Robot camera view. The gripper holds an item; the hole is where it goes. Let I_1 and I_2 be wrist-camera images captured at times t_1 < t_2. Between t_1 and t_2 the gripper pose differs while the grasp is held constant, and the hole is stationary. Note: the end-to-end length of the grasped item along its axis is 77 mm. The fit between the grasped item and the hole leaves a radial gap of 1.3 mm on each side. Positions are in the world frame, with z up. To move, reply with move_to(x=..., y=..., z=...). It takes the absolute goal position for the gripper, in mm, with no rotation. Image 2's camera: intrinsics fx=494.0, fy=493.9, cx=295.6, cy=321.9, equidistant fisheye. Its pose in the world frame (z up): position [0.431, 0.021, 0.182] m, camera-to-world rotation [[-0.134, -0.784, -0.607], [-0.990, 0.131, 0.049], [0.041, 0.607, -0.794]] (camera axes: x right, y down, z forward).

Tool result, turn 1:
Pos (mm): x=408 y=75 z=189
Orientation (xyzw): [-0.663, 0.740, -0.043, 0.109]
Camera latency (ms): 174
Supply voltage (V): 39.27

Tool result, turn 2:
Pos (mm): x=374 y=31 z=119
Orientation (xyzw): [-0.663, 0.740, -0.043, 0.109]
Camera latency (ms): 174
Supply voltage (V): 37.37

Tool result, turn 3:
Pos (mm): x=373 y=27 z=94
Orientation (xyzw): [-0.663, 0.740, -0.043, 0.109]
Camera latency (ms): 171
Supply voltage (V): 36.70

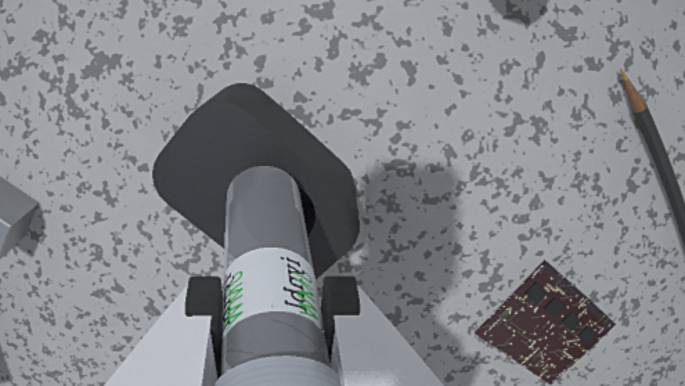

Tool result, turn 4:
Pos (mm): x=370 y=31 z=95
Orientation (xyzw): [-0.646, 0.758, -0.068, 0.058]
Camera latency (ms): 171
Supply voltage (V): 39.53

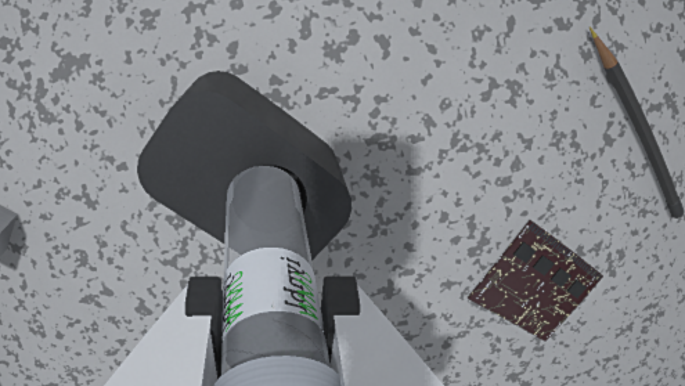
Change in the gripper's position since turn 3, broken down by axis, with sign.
x=-3 y=4 z=1

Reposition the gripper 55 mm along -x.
move_to(x=315, y=31, z=95)
